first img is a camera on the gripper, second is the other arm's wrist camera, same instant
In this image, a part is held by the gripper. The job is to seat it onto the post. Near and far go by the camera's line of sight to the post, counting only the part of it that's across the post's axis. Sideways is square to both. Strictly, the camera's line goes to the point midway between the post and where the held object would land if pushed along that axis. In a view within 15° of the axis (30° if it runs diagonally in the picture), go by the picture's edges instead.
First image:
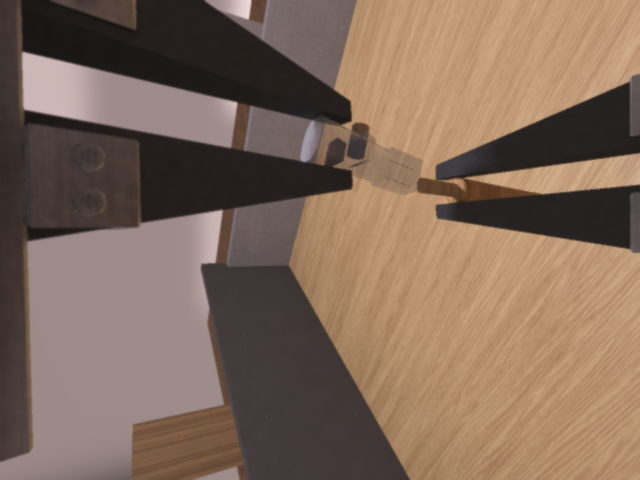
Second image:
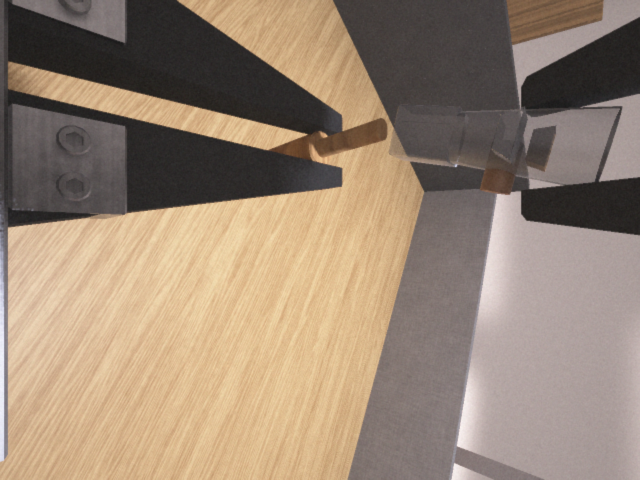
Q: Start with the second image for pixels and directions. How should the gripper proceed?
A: Swing the part's rear end 19 deg toward the top of the picture and 10 deg nearer to the camera, pivoting on its leading end. Move the part 2 mm toward the top of the picture. Then guide it straight on.
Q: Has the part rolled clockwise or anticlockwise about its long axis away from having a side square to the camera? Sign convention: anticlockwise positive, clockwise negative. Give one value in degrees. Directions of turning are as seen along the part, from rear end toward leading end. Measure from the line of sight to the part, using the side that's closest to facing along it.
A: -11
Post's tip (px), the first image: (421, 185)
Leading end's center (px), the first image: (411, 178)
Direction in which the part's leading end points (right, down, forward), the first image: [0.88, 0.23, 0.41]
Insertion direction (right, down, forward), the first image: [0.76, -0.02, 0.65]
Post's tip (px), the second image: (382, 129)
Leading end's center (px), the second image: (400, 133)
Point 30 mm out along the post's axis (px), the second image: (498, 92)
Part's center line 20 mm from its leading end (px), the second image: (482, 140)
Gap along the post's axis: 5 mm
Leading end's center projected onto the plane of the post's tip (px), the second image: (384, 138)
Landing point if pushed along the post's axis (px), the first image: (419, 179)
